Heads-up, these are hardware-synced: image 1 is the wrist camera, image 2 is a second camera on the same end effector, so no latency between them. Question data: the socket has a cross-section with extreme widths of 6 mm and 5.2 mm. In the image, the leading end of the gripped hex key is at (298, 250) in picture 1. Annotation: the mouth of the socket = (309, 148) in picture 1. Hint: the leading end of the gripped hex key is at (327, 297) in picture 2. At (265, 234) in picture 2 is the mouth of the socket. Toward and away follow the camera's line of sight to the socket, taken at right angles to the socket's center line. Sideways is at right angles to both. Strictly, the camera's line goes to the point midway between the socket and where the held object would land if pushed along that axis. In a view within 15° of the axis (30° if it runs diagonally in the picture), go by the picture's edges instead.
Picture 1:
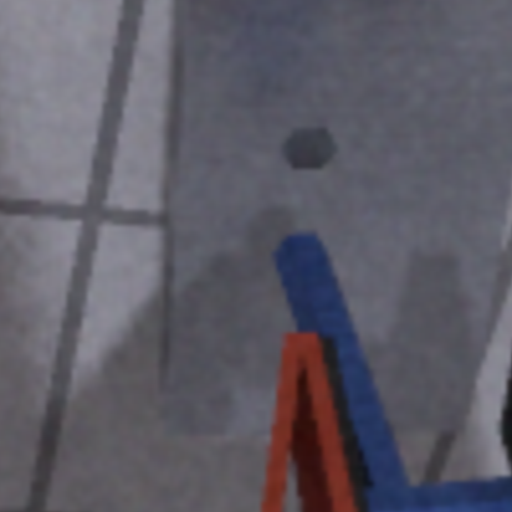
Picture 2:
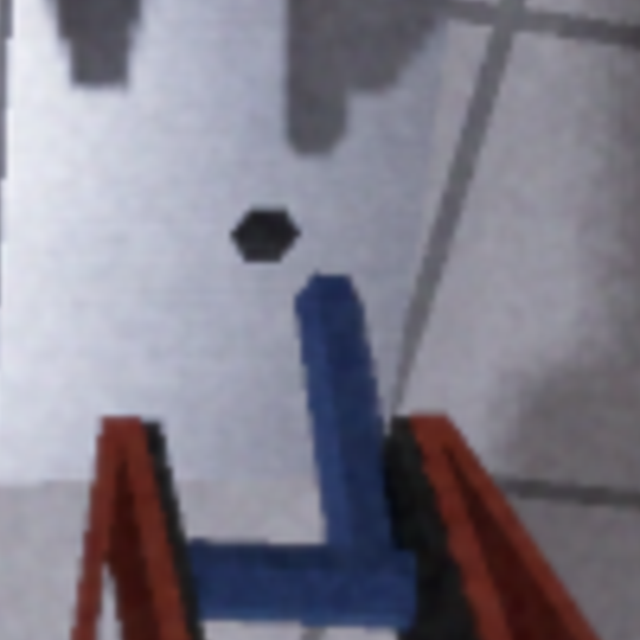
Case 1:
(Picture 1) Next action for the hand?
Tilt the gripped hex key's rear end 6 degrees to the left, pivoting on its tip. Move the gripped hex key 3 mm to the right and 2 mm toward the viewer. Then slide it straight in.
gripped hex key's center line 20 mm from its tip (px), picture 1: (348, 394)
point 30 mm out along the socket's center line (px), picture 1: (350, 351)
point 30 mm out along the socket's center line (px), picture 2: (335, 457)
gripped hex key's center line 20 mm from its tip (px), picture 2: (351, 452)
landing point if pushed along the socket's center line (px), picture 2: (297, 209)
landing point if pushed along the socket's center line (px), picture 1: (283, 168)
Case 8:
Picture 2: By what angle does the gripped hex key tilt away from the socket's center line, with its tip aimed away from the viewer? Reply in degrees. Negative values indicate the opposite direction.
3
